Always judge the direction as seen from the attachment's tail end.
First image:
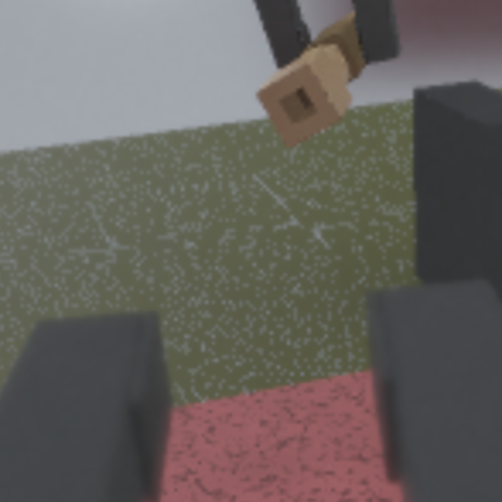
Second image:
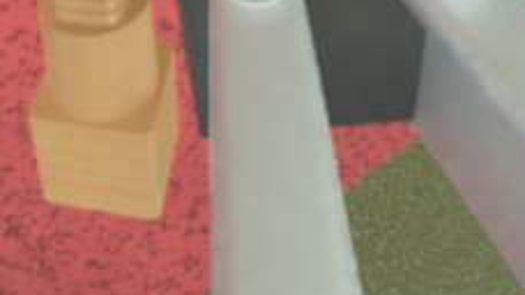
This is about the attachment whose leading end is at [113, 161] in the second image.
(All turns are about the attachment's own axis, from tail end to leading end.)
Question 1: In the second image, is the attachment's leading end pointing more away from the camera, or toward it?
Away

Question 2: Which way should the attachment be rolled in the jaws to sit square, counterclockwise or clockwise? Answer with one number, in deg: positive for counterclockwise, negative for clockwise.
16
